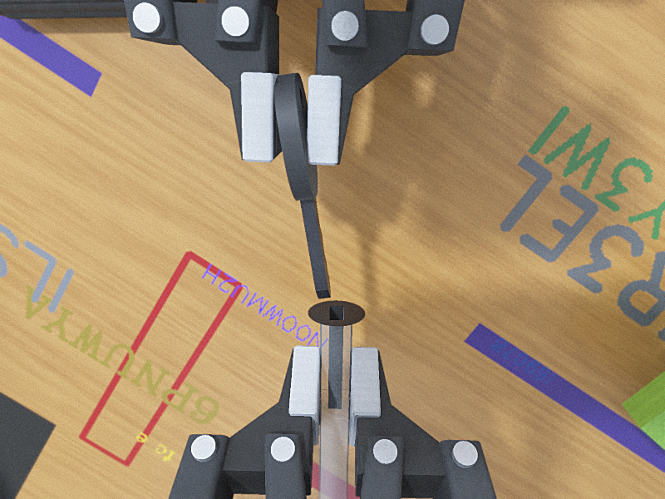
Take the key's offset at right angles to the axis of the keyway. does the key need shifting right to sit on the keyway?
yes
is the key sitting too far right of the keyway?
no
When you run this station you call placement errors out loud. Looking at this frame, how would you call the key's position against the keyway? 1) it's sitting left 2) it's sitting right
1
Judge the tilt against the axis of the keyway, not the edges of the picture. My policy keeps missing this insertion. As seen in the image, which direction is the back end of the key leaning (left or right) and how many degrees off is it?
Left, 9 degrees
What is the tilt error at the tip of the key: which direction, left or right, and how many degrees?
Right, 9°
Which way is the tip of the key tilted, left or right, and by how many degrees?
Right, 9 degrees
